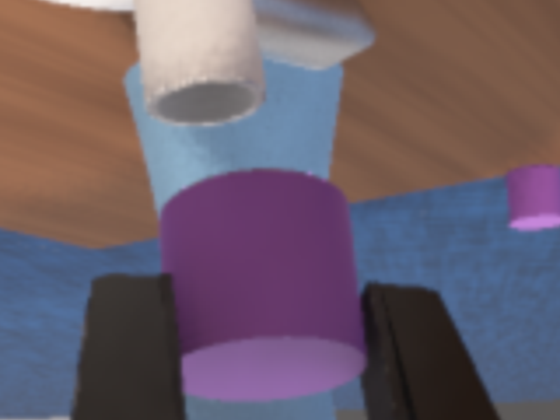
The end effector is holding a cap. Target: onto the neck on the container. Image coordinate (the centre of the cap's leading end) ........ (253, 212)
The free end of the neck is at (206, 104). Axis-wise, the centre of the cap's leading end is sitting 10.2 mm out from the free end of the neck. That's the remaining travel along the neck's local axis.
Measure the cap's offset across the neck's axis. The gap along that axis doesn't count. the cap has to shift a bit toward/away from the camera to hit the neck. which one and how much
away, 1.7 mm
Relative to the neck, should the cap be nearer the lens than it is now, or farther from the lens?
Farther
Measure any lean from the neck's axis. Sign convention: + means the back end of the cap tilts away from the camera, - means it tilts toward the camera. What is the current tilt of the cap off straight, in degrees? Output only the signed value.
-8
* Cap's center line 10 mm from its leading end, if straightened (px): (266, 338)
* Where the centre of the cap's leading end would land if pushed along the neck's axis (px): (238, 91)
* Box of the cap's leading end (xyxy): [158, 166, 348, 251]
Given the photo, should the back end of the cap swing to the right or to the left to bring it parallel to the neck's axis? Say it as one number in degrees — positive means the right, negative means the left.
+1
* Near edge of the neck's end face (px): (202, 78)
